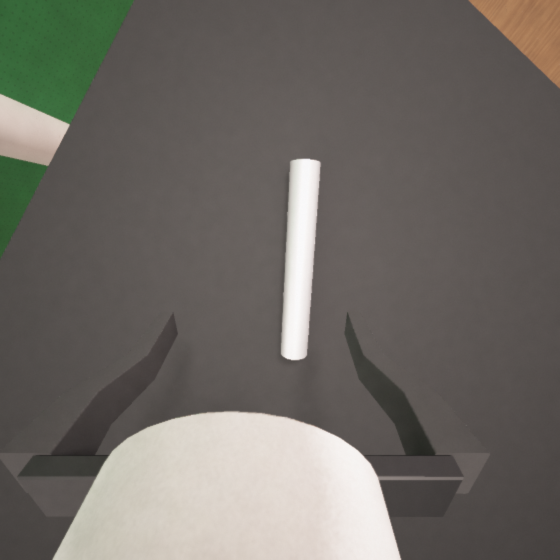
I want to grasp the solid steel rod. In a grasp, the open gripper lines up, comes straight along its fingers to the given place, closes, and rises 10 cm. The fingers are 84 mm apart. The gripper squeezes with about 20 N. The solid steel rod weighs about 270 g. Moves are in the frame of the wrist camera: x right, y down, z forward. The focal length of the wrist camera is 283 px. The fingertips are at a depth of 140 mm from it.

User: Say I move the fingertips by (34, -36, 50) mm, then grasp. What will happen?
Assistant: It's held firmly, and lifts cleanly.

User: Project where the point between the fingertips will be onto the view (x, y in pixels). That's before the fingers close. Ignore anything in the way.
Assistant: (316, 258)

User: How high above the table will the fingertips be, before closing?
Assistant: 7 mm
